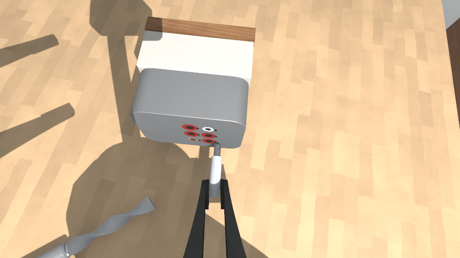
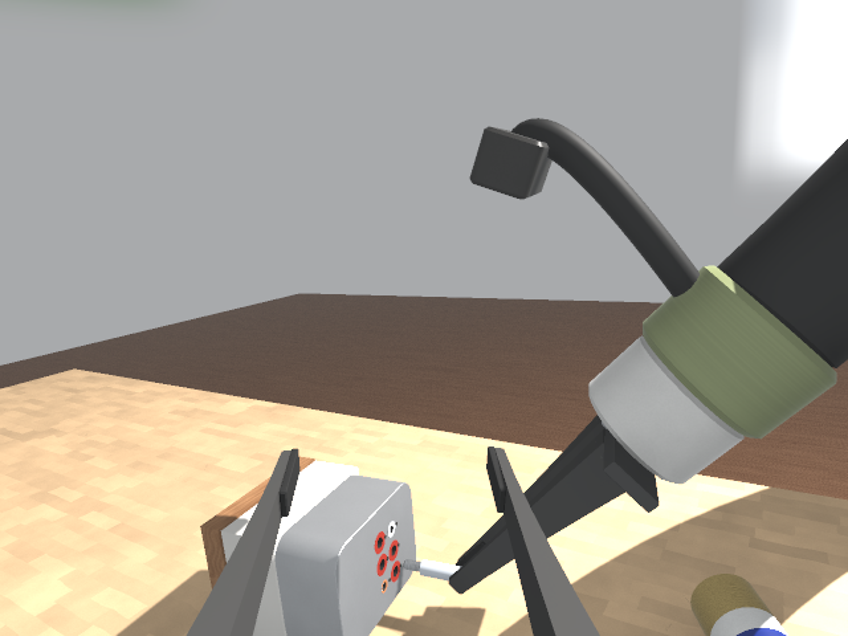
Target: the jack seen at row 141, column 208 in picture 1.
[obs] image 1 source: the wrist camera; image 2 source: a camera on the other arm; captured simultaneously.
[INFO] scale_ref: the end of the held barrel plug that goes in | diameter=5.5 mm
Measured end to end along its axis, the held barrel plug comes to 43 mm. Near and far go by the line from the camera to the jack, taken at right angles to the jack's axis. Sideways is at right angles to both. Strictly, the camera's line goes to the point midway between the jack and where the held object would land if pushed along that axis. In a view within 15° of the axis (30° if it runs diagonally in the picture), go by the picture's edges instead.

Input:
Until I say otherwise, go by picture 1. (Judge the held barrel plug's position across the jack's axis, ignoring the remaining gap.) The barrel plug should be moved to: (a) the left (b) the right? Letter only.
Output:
a
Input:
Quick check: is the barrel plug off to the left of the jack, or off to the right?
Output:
It's off to the right.
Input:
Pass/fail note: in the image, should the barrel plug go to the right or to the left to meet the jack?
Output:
To the left
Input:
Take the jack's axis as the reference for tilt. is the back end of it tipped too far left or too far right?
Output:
right
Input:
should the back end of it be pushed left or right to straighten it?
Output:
left
